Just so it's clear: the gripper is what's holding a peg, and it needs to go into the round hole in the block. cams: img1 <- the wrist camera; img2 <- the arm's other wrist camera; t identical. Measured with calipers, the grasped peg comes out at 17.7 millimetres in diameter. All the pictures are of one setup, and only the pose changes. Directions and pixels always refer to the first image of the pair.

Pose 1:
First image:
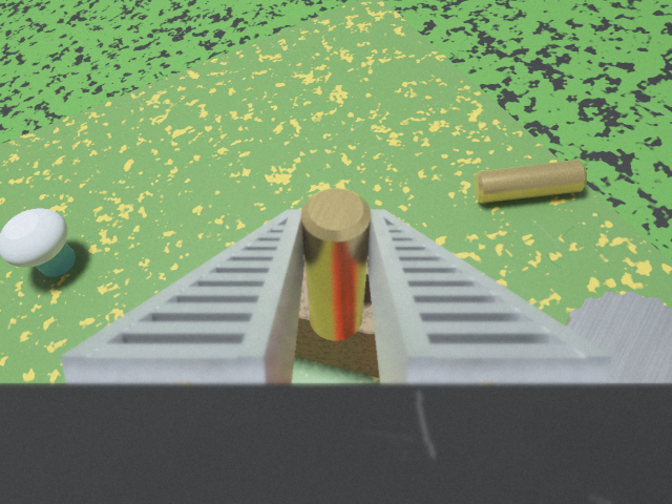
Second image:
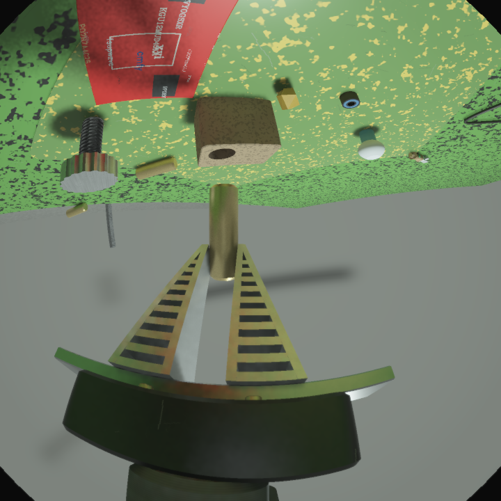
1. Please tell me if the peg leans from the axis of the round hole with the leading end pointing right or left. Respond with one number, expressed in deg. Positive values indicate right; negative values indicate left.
-9
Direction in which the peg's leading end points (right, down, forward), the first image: [0.00, 0.59, 0.81]

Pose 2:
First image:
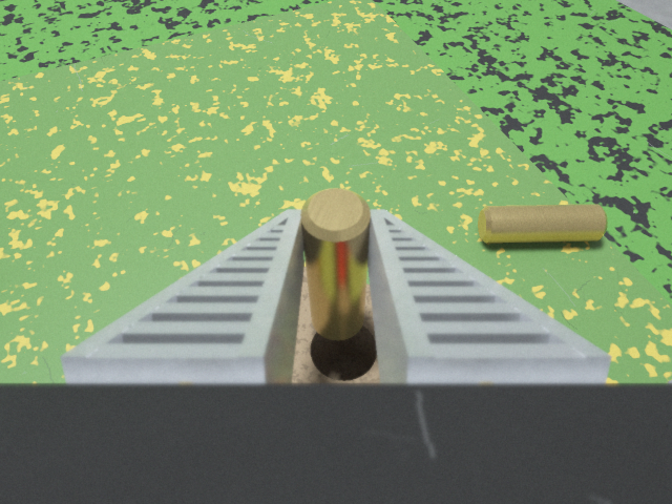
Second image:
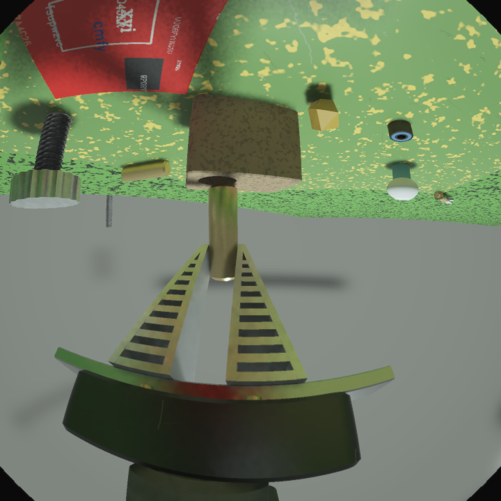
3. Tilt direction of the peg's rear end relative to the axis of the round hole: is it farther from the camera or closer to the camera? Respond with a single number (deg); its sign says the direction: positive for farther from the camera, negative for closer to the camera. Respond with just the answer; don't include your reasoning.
-1
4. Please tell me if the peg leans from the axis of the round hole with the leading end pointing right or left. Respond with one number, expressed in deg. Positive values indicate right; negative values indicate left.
1
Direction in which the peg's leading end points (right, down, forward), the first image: [0.01, 0.59, 0.81]

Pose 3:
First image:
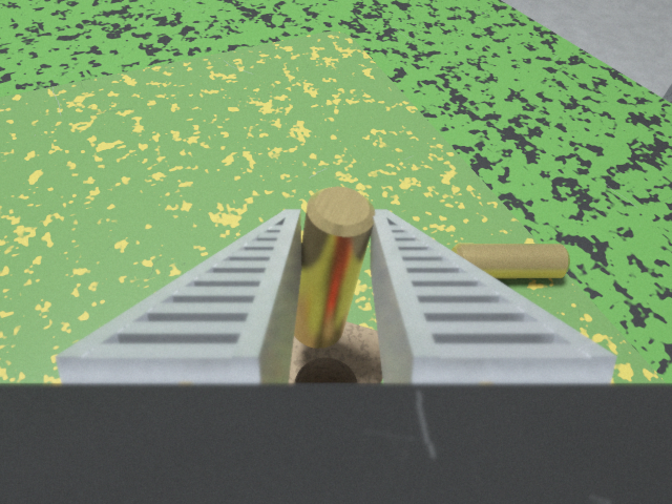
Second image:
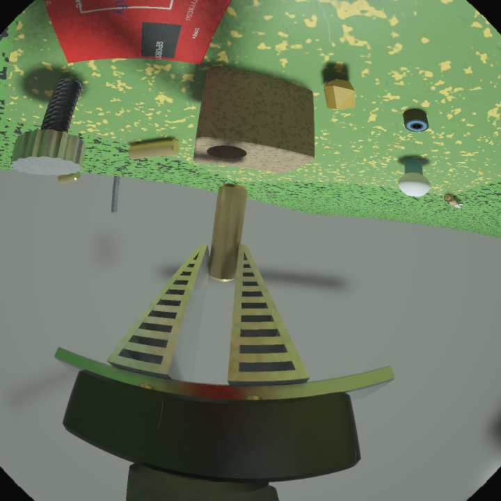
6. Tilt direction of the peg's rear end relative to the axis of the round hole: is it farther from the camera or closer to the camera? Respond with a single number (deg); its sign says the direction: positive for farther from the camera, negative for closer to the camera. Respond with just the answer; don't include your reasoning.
3
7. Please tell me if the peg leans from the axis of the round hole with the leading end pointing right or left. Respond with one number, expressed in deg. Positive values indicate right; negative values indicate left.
-4
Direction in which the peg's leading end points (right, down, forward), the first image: [-0.14, 0.65, 0.75]

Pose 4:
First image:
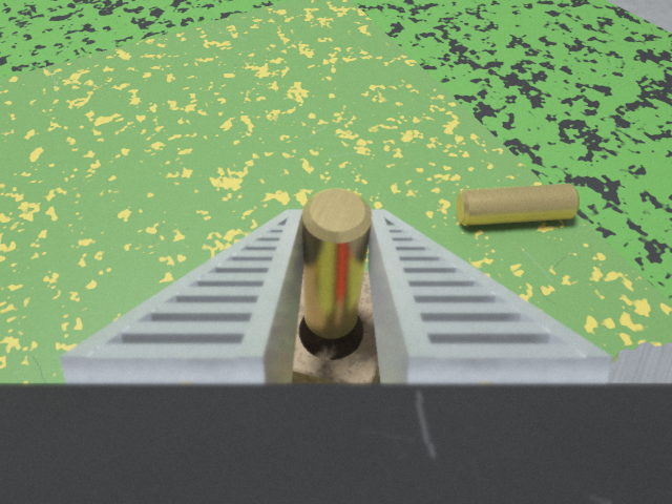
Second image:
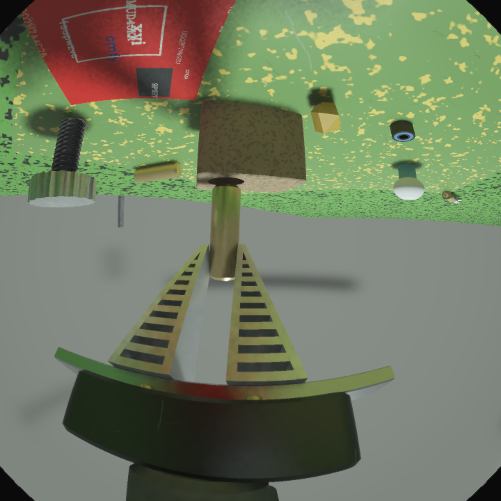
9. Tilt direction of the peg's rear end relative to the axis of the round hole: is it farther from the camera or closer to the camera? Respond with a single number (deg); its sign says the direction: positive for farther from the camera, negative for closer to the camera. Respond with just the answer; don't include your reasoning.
-2
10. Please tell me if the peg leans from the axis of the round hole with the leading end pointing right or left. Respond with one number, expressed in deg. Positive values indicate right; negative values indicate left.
-2
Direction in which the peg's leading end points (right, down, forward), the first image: [-0.04, 0.57, 0.82]
